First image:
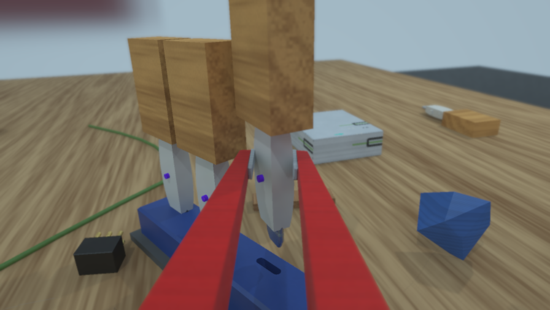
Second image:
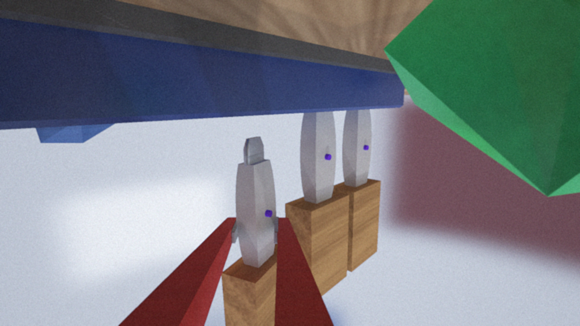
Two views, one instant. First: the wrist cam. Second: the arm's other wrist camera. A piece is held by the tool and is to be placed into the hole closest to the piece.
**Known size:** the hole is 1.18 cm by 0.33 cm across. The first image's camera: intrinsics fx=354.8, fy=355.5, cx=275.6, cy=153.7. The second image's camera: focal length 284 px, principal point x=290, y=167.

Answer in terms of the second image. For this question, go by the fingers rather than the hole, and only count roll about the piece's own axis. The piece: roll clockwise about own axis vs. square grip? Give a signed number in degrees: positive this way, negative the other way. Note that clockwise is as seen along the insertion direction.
-28
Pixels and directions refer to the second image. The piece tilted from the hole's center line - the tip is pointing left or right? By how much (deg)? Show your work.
Tip at x=253, y=137
50 mm back along its center line: x=259, y=270
If it were straight, that would be at x=259, y=270
The difference has a component of 0.0 px right
At about 2.69 px/mm, that's 0.0 / 2.69 = 0.0 mm
Its tail end leans asin(0.0 / 50) = 0° that way
=> 0 degrees
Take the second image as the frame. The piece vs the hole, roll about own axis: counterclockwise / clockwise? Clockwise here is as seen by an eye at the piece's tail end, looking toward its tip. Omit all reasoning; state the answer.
clockwise
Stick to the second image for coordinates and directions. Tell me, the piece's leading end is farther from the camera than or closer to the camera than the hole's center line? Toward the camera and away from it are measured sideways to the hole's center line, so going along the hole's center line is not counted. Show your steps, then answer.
The second image: tip at x=253, y=137, hole at x=259, y=113
The first image: tip at x=275, y=241, hole at x=268, y=265
Let g be the gap along the axis, d the offset away from the second image's camera, and s the offset to the right in the second image
s ≈ -2.4 mm
In the second image it looks 7.9 mm out along the axis: 1.0 g - 0.03 d = 7.9
In the first image it looks 8.1 mm out along the axis: 0.78 g + 0.62 d + 0.09 s = 8.1
Solving: g = 8.0 mm, d = 3.3 mm
=> farther
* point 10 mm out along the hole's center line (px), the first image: x=267, y=242
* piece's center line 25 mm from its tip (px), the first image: x=273, y=179
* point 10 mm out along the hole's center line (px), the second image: x=261, y=144
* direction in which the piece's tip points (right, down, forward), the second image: [-0.02, -0.98, -0.22]
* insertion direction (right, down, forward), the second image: [-0.02, -0.98, -0.22]
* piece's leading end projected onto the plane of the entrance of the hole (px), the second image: x=252, y=113
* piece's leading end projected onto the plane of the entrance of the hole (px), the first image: x=276, y=260
